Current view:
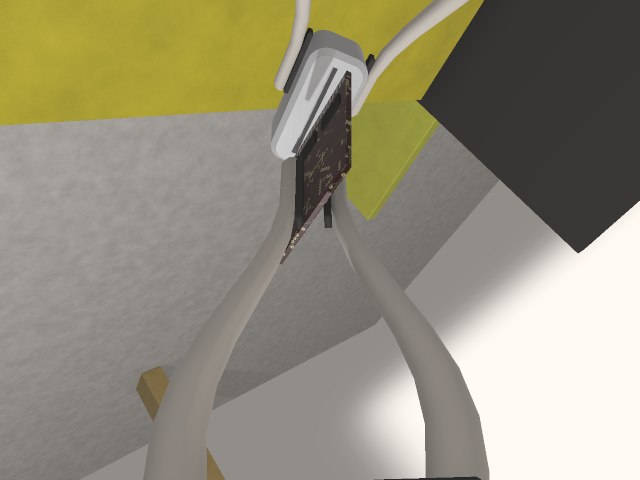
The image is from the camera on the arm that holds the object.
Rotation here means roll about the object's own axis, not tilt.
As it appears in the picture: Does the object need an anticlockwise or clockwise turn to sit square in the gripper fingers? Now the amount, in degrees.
32° anticlockwise
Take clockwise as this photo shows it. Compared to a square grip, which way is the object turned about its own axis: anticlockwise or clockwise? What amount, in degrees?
32° clockwise
